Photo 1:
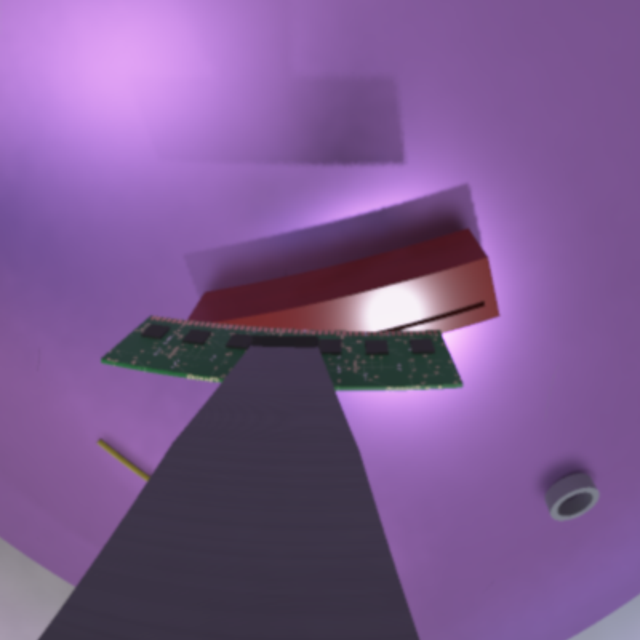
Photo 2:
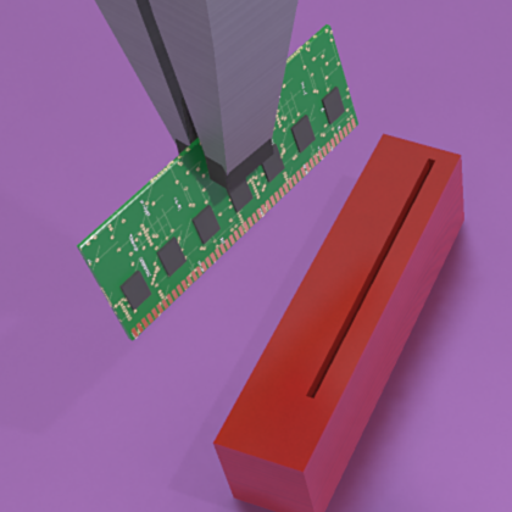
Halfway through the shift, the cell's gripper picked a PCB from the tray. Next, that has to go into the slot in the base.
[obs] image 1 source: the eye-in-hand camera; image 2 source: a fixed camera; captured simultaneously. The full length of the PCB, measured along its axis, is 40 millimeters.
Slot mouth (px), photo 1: (365, 336)
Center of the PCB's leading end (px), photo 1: (290, 330)
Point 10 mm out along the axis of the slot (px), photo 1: (365, 349)
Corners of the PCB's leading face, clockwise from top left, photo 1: (157, 316), (432, 329), (432, 333), (157, 320)
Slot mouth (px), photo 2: (374, 270)
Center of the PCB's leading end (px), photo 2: (250, 225)
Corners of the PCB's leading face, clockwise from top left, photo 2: (135, 333), (349, 128), (353, 129), (139, 335)
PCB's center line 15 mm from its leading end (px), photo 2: (236, 191)
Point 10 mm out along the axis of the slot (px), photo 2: (372, 252)
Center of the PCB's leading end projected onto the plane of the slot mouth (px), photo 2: (267, 291)
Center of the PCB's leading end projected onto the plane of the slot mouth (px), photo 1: (300, 288)
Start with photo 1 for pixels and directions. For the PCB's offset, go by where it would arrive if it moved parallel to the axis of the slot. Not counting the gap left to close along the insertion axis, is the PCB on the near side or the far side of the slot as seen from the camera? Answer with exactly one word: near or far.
near
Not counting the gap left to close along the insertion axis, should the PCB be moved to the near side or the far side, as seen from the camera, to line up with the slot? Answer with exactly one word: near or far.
far
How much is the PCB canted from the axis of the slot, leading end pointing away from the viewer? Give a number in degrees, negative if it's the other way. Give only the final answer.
8
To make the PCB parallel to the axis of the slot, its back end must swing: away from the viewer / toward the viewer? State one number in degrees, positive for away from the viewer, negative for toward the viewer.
8
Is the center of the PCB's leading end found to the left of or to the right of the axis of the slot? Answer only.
Left
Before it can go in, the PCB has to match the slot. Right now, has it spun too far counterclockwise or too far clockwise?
clockwise
